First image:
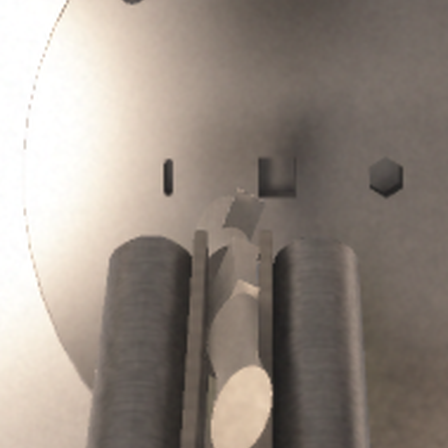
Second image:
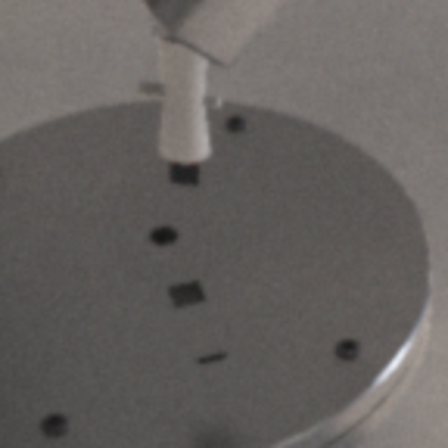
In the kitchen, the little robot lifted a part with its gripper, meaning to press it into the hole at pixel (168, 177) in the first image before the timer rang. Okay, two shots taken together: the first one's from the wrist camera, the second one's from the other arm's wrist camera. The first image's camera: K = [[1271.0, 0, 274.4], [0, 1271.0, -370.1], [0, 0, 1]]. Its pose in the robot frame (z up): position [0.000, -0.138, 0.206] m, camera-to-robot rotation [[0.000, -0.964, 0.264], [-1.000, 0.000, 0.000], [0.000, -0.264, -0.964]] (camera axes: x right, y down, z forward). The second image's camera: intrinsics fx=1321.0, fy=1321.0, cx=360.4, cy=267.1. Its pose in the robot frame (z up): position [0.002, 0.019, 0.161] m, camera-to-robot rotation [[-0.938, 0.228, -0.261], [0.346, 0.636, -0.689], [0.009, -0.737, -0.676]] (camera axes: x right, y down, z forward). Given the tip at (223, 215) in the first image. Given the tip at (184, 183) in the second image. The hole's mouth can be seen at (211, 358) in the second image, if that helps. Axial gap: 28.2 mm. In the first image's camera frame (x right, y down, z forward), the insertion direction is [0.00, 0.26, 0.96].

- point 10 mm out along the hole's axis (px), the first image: (162, 188)
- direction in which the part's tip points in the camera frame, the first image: [-0.07, 0.17, 0.98]
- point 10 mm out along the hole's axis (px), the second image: (207, 312)
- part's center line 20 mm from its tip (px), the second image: (183, 62)
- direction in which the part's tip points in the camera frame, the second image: [-0.07, 0.80, 0.60]
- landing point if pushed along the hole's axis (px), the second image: (198, 320)
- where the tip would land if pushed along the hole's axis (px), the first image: (231, 179)
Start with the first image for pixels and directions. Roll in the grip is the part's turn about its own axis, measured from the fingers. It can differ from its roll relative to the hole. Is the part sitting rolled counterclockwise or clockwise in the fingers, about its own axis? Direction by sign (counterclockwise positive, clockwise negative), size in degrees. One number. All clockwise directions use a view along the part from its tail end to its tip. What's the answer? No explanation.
-24
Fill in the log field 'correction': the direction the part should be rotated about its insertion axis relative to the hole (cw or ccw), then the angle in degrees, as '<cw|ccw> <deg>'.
ccw 24
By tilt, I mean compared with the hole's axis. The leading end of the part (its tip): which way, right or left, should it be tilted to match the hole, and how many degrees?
Right, 4°
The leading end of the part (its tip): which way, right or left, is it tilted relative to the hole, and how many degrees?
Left, 4°
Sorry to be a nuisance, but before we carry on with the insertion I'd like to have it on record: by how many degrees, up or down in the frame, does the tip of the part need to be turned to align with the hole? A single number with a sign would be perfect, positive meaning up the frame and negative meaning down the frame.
-5°
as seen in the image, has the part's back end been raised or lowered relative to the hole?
it's been lowered.
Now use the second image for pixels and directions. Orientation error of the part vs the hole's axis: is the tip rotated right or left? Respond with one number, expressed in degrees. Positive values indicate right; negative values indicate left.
-5
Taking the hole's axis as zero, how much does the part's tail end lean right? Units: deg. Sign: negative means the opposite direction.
+5
